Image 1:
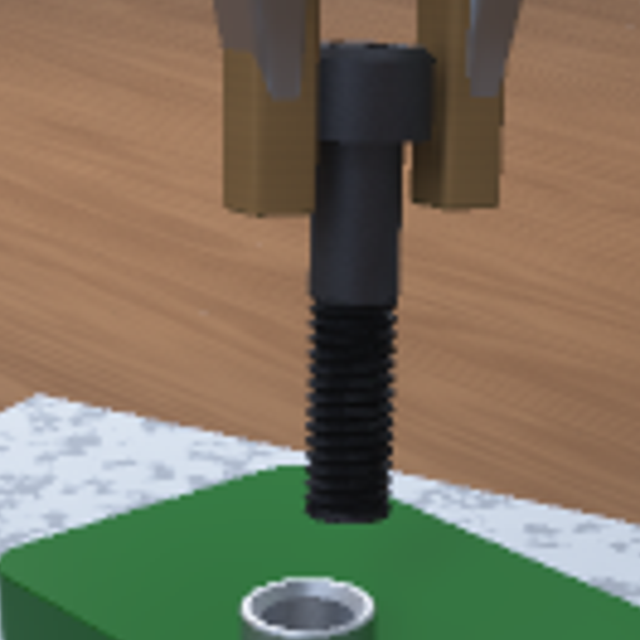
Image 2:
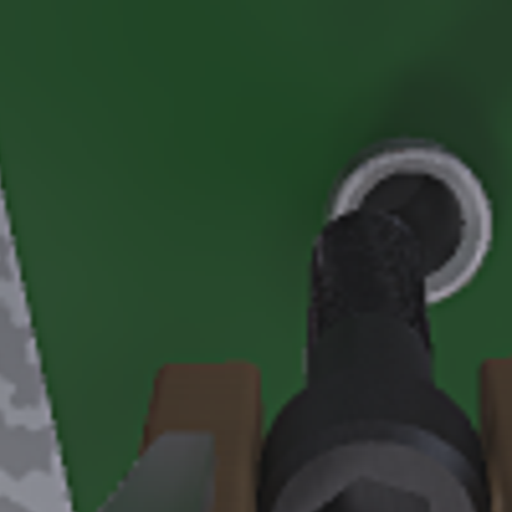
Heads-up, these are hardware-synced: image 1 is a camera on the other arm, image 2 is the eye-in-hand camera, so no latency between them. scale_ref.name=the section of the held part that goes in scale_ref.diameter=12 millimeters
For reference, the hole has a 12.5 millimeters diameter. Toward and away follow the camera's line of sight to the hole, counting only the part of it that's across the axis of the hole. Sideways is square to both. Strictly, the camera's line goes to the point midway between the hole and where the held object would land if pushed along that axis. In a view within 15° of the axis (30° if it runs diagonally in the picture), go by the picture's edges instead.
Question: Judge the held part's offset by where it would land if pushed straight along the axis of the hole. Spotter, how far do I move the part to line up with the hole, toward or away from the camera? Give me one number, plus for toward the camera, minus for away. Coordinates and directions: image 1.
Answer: +3.5 mm
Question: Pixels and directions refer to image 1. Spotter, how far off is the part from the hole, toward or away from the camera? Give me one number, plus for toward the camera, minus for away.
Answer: -3.5 mm
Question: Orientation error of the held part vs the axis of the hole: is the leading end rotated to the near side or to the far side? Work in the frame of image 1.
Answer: near side
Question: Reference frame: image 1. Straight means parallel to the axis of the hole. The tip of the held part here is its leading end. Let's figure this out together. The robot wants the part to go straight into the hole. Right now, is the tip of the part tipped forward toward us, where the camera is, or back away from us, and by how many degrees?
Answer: Forward toward us, 8 degrees.
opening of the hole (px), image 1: (307, 605)
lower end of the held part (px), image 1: (347, 514)
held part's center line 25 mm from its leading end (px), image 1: (352, 326)
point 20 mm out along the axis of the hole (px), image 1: (305, 466)
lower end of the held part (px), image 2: (366, 259)
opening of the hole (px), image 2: (411, 228)
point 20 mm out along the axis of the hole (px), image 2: (437, 273)
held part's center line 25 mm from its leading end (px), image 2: (368, 355)
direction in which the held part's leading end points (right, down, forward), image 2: [0.04, -0.21, 0.98]
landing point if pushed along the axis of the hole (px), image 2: (354, 233)
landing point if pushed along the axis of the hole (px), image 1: (347, 594)
